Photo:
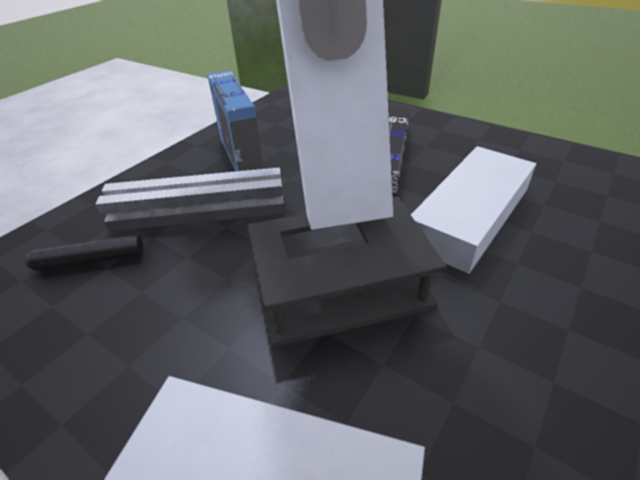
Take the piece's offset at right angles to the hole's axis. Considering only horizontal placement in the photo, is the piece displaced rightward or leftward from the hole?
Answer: It's displaced rightward.

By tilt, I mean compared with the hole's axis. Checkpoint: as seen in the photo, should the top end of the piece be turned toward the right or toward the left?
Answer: right

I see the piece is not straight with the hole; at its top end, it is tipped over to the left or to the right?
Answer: It is tipped to the left.

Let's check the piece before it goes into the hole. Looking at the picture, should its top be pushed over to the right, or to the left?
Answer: Right

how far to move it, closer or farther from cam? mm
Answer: closer, 6 mm

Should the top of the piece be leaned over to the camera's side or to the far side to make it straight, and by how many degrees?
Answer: To the camera's side, 16 degrees.

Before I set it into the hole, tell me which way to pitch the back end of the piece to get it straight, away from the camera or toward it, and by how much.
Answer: Toward the camera by 16°

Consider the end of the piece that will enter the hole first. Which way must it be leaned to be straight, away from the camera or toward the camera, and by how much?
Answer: Away from the camera, 16°

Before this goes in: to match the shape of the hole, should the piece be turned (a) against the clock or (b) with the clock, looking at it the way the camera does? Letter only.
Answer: a

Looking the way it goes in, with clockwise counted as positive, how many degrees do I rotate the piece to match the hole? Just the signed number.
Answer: -6

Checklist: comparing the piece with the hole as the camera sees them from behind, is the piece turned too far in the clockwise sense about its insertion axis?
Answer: Yes
